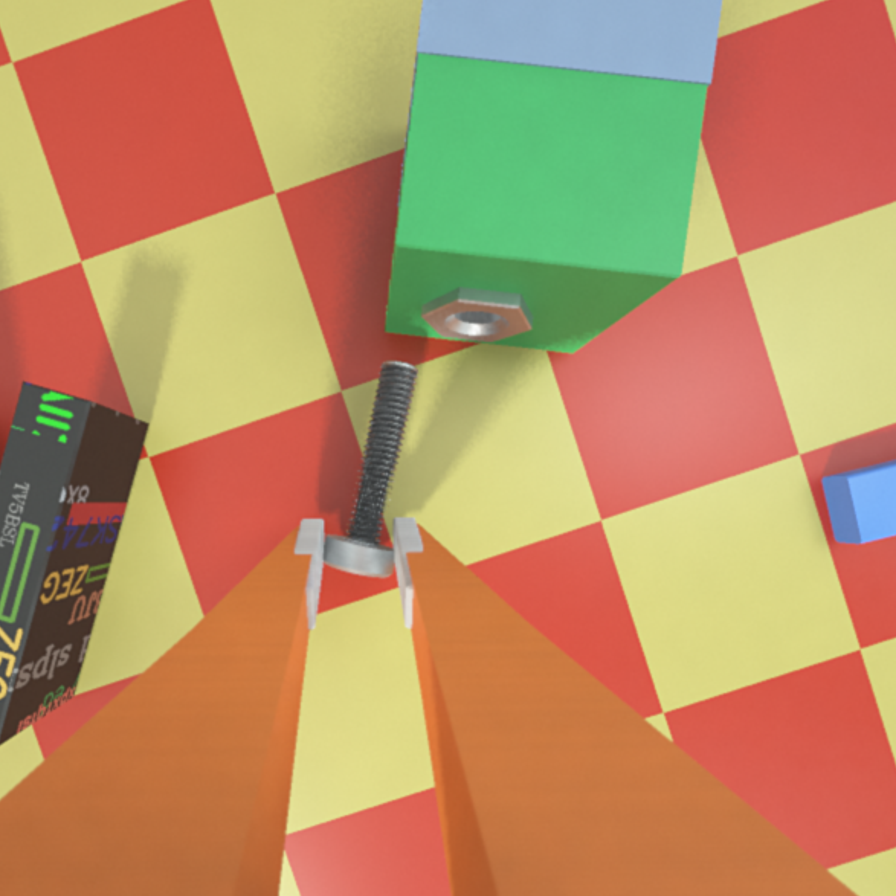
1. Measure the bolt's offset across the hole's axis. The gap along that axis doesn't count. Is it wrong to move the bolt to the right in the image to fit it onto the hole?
No
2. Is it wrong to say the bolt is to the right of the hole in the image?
Yes
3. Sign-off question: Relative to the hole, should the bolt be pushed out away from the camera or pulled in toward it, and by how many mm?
In toward the camera, 7.6 mm
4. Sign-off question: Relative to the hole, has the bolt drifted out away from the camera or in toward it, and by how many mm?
Out away from the camera, 7.6 mm
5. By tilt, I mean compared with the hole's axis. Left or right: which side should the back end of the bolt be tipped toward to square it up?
Right
